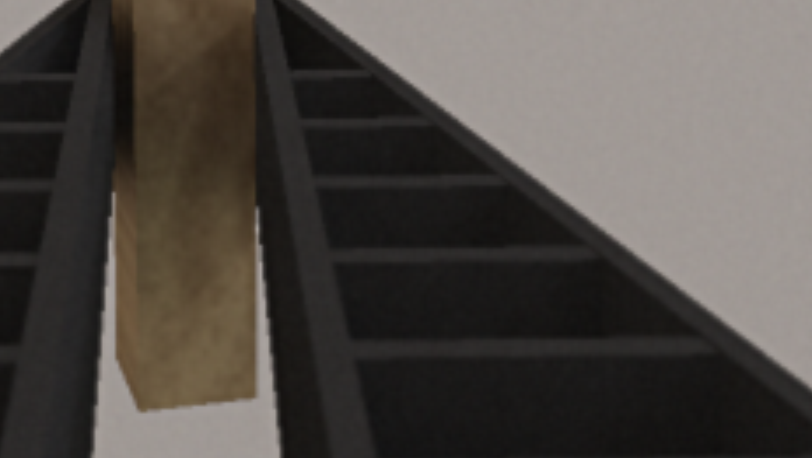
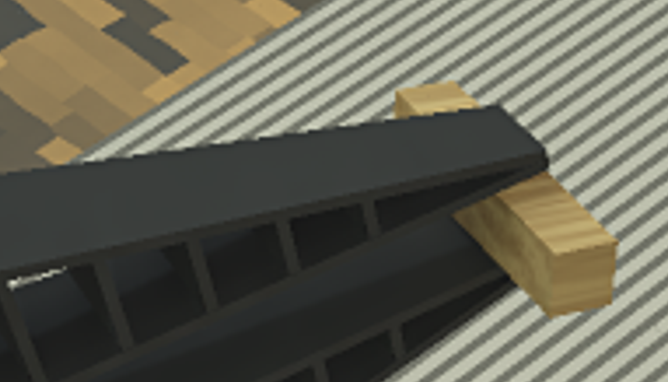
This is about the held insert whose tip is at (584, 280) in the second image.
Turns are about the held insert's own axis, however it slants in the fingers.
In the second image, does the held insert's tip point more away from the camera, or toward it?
Toward

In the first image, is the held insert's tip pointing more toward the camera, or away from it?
Away

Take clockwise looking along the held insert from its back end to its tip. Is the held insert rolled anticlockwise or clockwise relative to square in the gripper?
Anticlockwise
